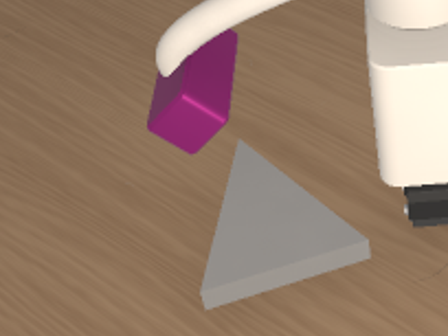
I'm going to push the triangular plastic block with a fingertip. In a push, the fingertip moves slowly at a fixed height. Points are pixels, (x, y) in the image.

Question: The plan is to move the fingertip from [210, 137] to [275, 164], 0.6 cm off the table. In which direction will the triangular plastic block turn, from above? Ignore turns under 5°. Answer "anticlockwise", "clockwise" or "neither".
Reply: clockwise
